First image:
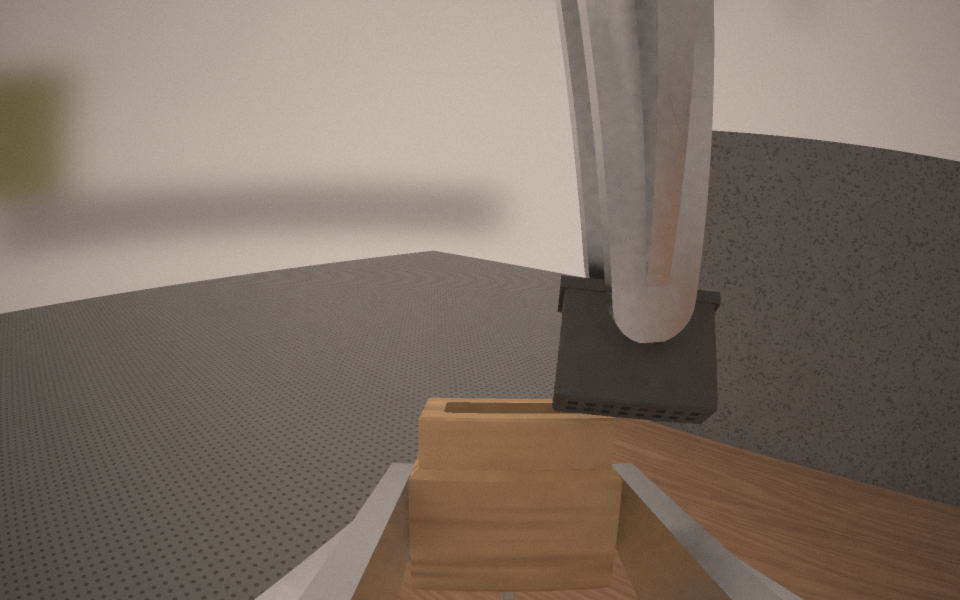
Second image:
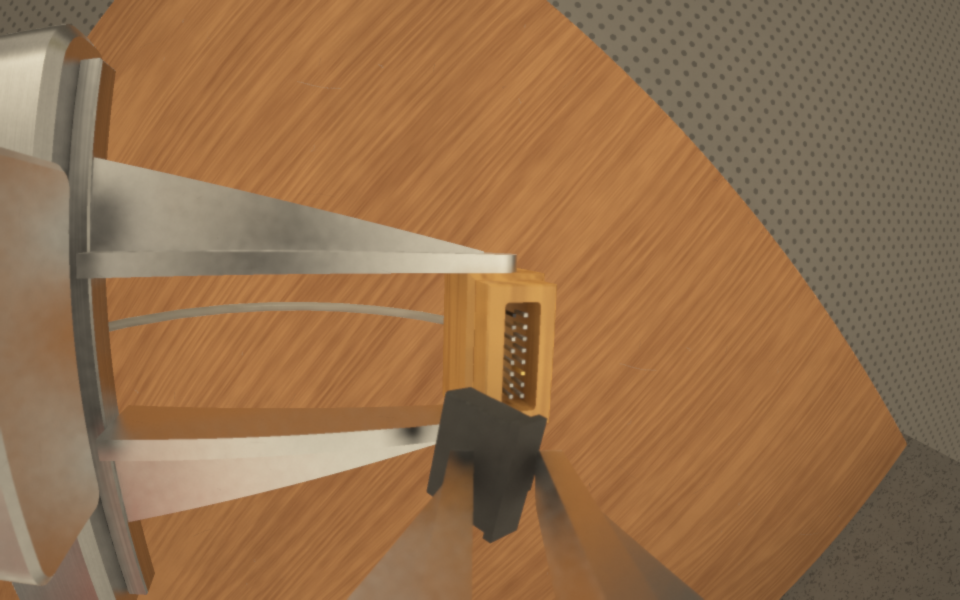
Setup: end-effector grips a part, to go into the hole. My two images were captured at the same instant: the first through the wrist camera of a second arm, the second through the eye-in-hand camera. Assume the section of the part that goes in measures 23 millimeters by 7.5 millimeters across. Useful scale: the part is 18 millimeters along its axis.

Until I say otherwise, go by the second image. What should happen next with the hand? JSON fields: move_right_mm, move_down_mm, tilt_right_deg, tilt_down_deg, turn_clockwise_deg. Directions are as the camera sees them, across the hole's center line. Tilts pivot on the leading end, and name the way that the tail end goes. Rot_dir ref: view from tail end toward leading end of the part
{"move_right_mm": 16.7, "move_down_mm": -15.0, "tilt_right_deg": -29, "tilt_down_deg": -9, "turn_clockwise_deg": -7}
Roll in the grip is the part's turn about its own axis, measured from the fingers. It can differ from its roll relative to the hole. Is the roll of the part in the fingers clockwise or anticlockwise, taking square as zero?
clockwise
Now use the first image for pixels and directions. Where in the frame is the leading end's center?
(633, 411)
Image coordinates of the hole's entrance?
(515, 407)
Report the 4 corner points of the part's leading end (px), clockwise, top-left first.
(553, 395), (719, 410), (702, 425), (551, 410)
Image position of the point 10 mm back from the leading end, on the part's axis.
(636, 346)
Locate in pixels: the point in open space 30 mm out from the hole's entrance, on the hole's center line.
(518, 227)
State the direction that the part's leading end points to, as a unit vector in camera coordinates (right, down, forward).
[-0.16, 0.87, -0.46]
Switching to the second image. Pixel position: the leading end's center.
(447, 440)
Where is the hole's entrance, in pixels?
(521, 358)
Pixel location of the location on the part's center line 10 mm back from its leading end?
(484, 462)
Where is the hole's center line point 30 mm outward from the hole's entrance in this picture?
(593, 403)
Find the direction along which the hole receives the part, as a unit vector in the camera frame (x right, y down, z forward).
[-0.31, -0.13, 0.94]
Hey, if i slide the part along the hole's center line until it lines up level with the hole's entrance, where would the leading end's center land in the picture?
(444, 435)
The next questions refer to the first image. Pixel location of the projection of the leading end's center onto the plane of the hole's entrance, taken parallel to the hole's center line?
(631, 433)
